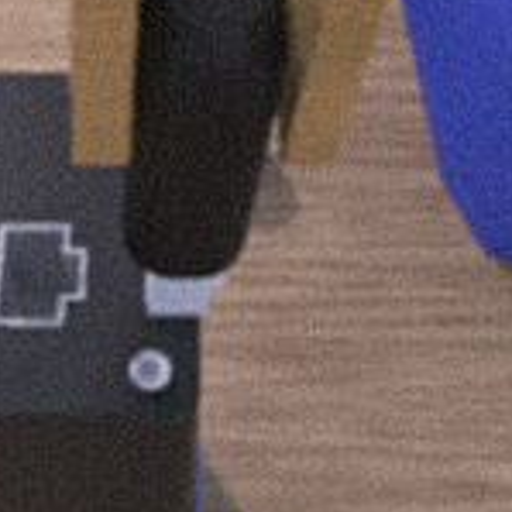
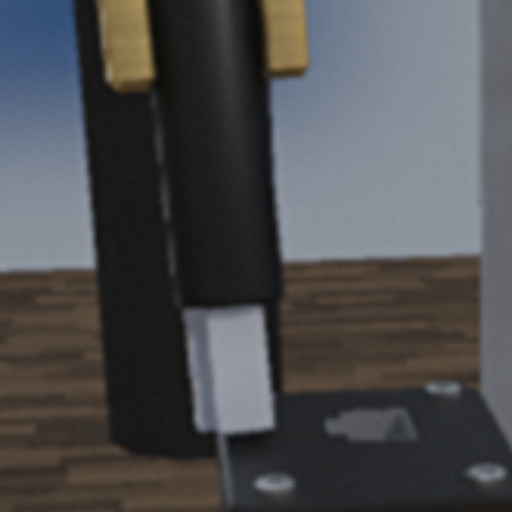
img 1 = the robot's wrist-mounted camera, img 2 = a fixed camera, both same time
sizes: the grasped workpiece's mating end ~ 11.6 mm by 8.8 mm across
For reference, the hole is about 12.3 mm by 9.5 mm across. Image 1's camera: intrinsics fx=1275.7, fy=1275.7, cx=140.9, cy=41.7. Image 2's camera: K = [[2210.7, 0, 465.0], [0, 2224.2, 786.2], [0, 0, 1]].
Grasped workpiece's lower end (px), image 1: (174, 267)
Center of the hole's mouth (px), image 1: (30, 273)
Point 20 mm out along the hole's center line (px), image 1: (16, 173)
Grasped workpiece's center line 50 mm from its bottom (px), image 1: (208, 18)
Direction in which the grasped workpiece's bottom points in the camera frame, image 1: [-0.04, 0.56, 0.82]
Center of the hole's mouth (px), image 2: (377, 425)
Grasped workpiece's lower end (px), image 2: (242, 424)
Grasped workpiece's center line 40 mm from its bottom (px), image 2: (207, 84)
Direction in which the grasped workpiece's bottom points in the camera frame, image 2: [0.07, 0.95, 0.32]
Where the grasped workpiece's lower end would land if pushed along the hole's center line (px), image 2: (243, 432)
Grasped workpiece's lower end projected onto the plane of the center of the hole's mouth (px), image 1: (174, 272)

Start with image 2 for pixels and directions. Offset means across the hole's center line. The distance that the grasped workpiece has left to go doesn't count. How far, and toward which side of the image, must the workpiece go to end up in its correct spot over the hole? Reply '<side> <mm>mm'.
right 17mm

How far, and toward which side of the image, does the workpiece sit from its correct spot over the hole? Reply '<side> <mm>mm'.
left 17mm

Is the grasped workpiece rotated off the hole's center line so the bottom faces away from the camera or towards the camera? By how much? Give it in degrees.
Towards, 7°

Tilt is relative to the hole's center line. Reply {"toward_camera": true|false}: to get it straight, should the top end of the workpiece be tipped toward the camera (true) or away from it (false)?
{"toward_camera": true}

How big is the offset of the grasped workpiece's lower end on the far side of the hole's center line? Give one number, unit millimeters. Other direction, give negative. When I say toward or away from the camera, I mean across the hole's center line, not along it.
-2
